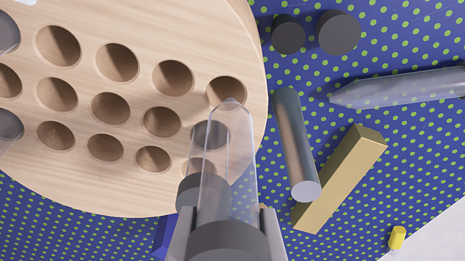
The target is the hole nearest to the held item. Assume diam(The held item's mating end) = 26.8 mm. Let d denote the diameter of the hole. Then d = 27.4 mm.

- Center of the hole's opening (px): (225, 95)
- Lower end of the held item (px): (230, 101)
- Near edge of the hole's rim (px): (225, 76)
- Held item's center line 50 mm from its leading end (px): (229, 148)
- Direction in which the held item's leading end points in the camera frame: [0.01, -0.57, 0.82]
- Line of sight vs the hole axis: 29.1 degrees
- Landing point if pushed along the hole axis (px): (230, 94)
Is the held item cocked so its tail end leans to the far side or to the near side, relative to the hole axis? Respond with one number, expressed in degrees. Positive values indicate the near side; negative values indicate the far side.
-0.1
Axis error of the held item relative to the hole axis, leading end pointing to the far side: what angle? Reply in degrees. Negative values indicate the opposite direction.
-0.1
